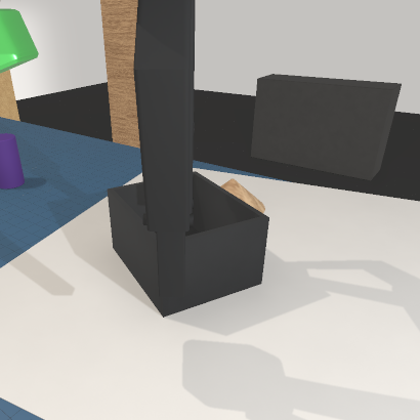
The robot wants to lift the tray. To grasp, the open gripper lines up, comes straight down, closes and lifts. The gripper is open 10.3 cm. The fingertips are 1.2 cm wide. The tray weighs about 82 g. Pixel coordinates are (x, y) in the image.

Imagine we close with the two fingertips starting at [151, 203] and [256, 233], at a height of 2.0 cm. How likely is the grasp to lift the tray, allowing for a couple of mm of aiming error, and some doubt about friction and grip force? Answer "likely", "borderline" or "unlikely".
unlikely
